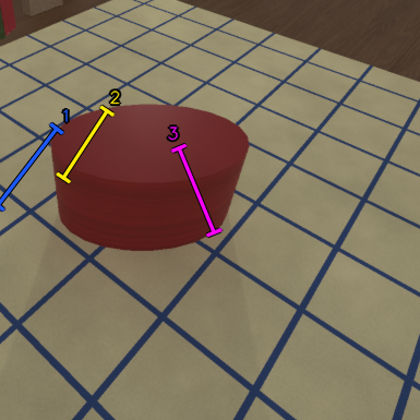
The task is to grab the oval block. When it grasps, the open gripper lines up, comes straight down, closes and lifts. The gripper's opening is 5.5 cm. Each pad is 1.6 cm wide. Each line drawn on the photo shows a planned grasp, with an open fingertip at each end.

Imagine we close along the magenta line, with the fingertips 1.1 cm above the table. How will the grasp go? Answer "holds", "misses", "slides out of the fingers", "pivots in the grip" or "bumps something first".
holds
